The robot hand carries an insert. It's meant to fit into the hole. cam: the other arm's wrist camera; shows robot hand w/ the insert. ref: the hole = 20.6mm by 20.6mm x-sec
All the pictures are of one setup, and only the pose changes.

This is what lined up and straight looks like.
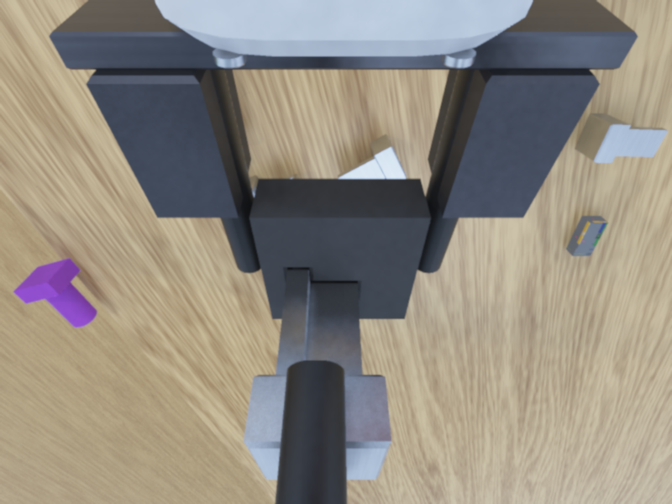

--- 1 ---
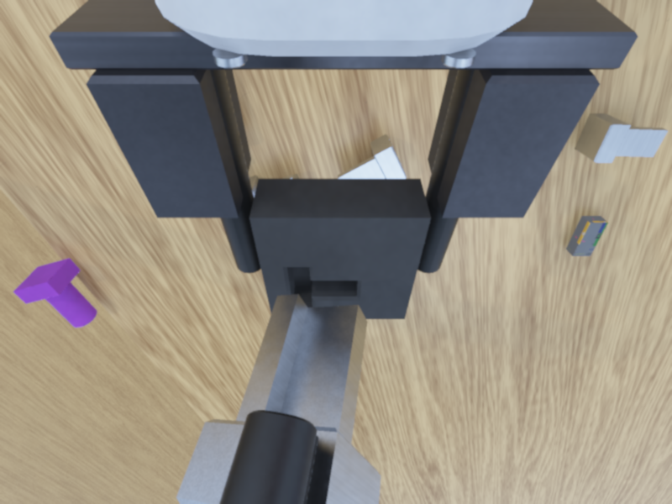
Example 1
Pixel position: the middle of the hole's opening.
[323, 291]
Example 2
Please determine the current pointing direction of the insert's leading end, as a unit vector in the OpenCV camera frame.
[0.17, -0.74, 0.65]

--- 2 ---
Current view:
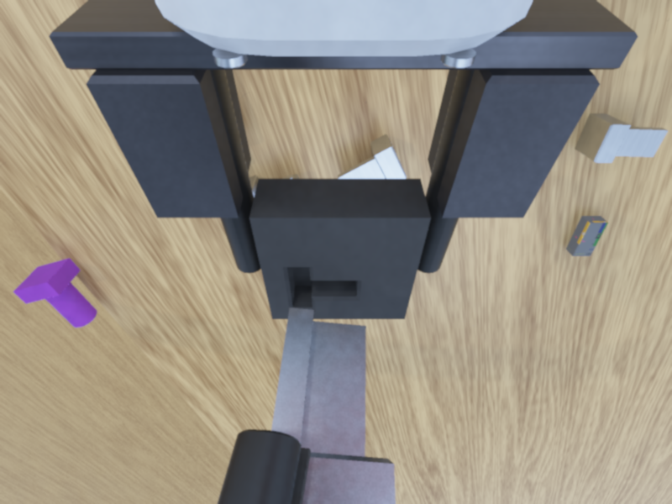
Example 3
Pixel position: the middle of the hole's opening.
[323, 291]
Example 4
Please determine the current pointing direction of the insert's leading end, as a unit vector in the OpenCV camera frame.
[0.06, -0.80, 0.60]
